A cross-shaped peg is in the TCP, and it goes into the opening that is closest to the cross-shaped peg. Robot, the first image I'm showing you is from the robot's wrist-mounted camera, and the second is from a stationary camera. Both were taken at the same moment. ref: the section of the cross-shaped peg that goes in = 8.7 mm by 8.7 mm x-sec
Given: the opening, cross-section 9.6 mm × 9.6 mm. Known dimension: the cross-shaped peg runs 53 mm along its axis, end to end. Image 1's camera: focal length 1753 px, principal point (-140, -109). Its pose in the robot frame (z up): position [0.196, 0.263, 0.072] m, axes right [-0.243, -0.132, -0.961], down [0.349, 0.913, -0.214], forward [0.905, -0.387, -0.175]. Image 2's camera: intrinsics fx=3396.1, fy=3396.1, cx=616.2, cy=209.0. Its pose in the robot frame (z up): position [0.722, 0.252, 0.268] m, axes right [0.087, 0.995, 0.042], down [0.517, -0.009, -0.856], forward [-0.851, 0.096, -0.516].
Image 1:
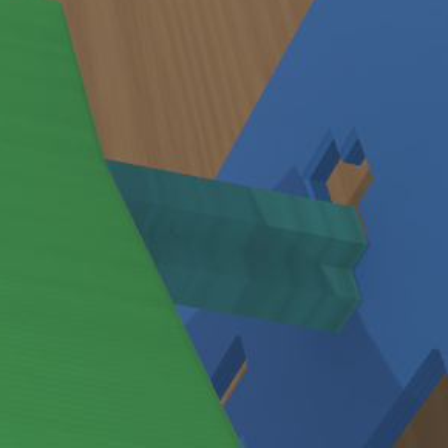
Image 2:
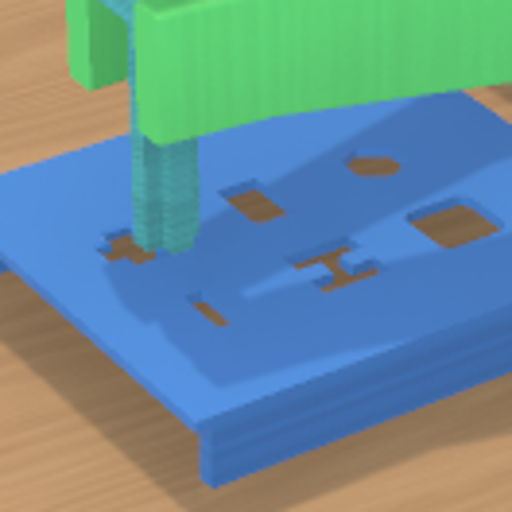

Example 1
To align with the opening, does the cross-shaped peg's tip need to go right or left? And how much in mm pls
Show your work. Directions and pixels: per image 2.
Leading end at (167, 237), opening at (133, 243)
Gap along the axis ≈ 0.2 mm
Pushed straight in, it lands at (167, 239)
Its miss has a component of 34.3 px right
Scale that way ≈ 7.12 px/mm
Offset = 34.3 / 7.12 = 4.8 mm
=> 4.8 mm left
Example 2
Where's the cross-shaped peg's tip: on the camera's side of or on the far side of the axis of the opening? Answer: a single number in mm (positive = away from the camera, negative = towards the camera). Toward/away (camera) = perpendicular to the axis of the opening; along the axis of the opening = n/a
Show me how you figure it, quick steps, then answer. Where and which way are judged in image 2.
Image 2: leading end at (167, 237), opening at (133, 243)
Image 1: leading end at (334, 268), opening at (331, 204)
Let g be the gap along the axis, d the offset away from image 2's camera, and s the offset to the right in image 2
s ≈ 4.8 mm
In image 2 it looks 0.6 mm out along the axis: 0.85 g + 0.52 d = 0.6
In image 1 it looks -0.9 mm out along the axis: 0.89 g - 0.42 d - 0.14 s = -0.9
Solving: g = 0.2 mm, d = 0.9 mm
=> 0.9
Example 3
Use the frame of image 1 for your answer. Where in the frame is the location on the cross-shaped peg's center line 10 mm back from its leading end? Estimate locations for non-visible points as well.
(201, 243)
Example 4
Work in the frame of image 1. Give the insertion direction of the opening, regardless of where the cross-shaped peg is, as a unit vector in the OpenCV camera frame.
[0.96, 0.21, 0.18]
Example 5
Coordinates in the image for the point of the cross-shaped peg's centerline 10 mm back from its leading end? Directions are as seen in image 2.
(165, 177)
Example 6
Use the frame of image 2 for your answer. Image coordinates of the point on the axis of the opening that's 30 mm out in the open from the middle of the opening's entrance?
(126, 56)
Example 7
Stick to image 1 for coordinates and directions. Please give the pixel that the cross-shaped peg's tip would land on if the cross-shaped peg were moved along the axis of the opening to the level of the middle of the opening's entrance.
(337, 268)
